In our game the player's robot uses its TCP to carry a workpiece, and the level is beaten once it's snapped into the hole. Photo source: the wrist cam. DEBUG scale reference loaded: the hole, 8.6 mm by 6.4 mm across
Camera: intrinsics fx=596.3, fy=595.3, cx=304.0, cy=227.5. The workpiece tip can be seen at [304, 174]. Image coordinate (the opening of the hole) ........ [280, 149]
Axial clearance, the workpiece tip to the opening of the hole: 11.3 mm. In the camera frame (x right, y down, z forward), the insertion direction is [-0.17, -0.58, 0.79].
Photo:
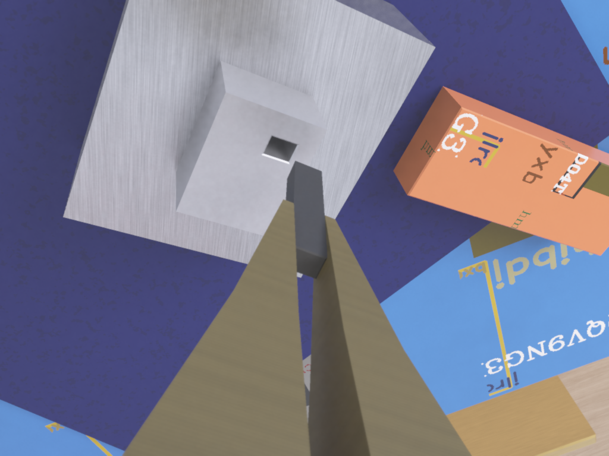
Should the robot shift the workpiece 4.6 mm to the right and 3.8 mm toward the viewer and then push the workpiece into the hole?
Not yet. That move goes the wrong way. Tilt the workpiece's rear end 7° to the right and 10° away from the viewer, pivoting on its leading end. Move the workpiece 4.6 mm to the left and 3.8 mm toward the viewer. Then push it straight in.
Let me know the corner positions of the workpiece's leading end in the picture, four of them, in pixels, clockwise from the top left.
[295, 160], [321, 170], [313, 188], [287, 178]
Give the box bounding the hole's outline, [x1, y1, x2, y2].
[263, 136, 297, 162]
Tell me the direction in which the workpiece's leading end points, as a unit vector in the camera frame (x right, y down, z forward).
[0.00, -0.47, 0.88]
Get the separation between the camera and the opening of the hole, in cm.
18.3 cm
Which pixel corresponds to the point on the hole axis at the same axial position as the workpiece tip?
[285, 168]
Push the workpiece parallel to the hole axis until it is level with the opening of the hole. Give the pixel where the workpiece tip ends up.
[298, 155]
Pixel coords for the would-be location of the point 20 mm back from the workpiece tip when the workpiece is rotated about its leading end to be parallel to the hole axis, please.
[317, 212]
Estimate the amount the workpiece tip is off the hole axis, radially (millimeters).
6.0
